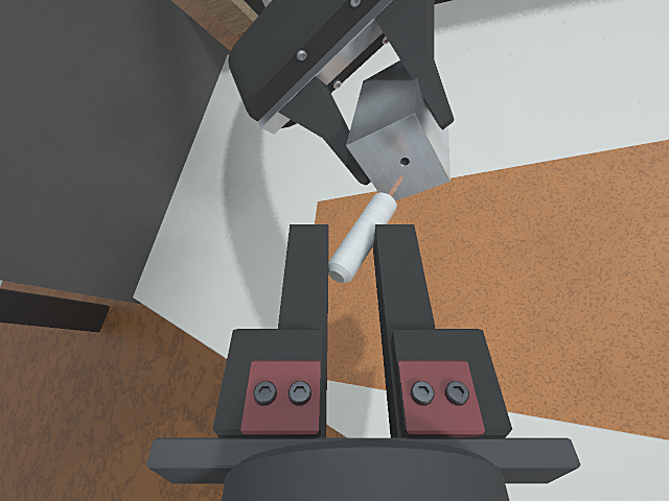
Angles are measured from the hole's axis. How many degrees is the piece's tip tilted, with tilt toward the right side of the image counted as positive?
20°

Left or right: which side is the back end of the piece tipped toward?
Left

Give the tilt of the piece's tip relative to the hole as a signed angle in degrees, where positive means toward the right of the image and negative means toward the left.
+20°

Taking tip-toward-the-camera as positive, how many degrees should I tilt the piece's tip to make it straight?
-3 degrees

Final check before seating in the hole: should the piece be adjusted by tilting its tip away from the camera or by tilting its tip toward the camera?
It should be adjusted by tilting its tip 3° away from the camera.

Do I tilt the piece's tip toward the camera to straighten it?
No.

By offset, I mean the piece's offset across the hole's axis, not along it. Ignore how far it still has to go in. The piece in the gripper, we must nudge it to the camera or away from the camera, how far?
To the camera, 1 mm.
